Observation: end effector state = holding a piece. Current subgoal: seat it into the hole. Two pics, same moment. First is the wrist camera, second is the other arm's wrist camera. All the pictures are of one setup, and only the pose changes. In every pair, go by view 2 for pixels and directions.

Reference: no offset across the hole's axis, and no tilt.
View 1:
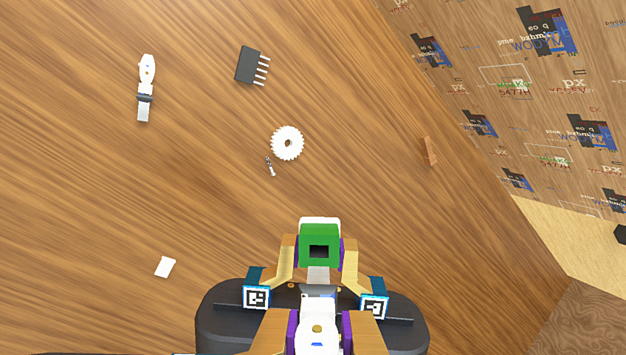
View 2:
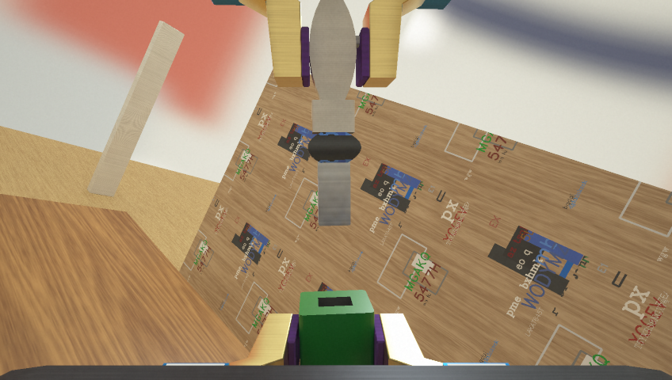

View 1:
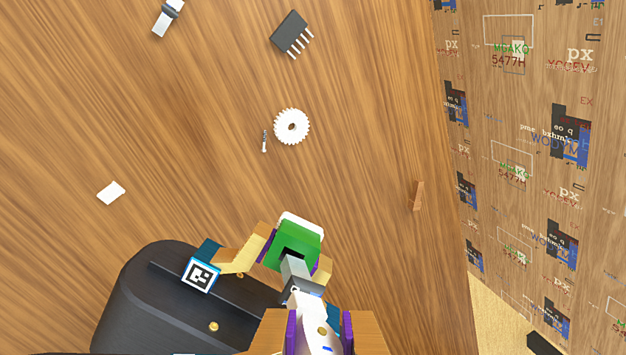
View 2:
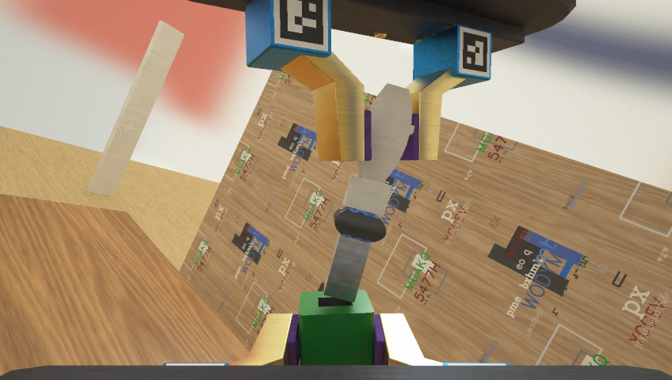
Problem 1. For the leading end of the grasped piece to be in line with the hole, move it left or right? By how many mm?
1 mm left

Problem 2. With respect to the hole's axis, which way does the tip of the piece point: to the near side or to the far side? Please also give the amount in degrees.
0.7° to the near side

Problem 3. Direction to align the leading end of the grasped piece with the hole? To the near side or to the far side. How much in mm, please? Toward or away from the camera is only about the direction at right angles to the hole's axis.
1 mm to the far side

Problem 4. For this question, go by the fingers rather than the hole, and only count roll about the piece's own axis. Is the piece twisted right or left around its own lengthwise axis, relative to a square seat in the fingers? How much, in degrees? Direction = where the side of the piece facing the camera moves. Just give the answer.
28.3° left

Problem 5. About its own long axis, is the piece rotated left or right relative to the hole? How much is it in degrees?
2.2° left
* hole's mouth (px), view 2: (334, 301)

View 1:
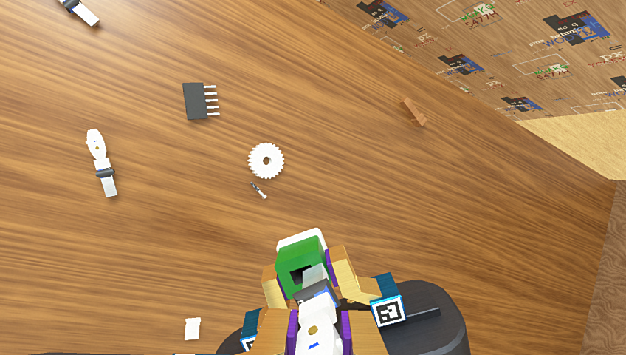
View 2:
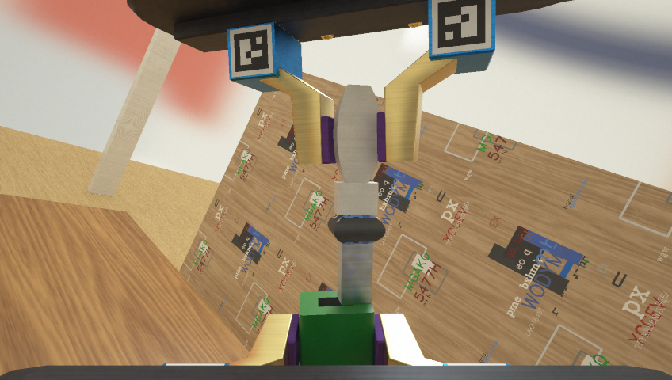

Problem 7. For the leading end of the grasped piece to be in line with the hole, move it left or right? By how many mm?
7 mm left

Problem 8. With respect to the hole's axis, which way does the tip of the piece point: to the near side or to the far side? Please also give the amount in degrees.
0.5° to the far side

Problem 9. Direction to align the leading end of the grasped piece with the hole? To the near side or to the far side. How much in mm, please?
0 mm

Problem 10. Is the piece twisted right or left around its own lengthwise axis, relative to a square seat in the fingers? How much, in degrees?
27.3° right

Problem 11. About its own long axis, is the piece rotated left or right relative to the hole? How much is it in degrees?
5.9° right
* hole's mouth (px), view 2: (334, 301)

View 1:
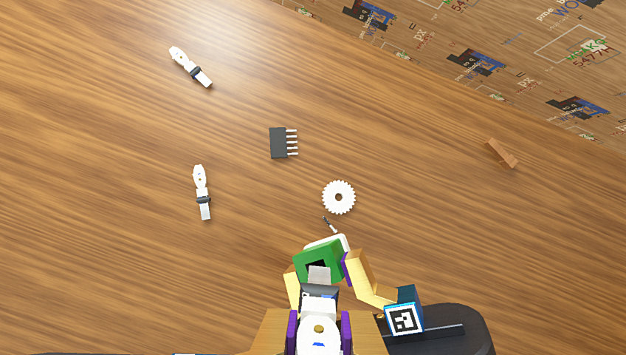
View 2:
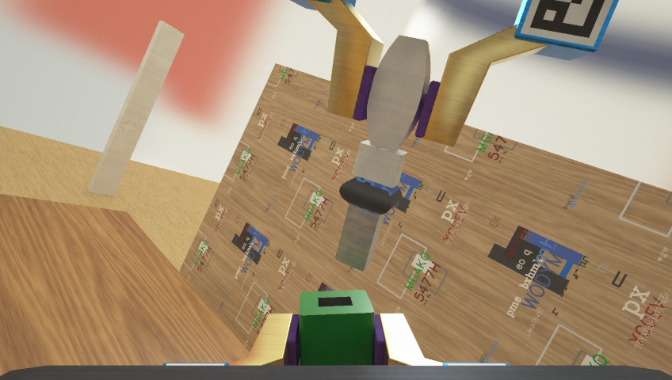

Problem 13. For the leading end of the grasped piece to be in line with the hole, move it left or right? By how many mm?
6 mm left

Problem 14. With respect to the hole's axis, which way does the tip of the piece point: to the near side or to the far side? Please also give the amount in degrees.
14.8° to the far side

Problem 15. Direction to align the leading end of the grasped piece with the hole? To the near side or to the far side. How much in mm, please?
0 mm

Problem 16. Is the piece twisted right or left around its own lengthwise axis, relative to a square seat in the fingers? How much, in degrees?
4.7° left

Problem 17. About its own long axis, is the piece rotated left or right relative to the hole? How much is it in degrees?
27.8° left
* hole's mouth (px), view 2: (334, 301)
